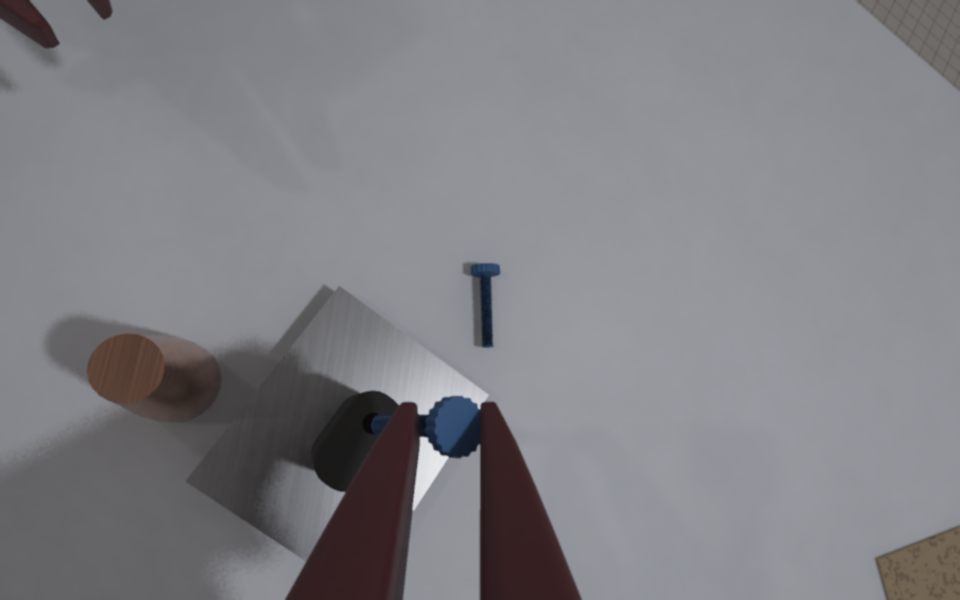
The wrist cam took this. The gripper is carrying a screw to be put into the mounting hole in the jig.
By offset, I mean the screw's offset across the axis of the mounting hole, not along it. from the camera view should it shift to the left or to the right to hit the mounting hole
to the right
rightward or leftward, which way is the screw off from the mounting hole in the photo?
leftward
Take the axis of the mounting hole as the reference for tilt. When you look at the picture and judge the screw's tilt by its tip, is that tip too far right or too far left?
The tip is too far left.
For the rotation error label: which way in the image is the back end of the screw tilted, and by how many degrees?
Right, 21°
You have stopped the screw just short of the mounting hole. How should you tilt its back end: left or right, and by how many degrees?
Left, 21°
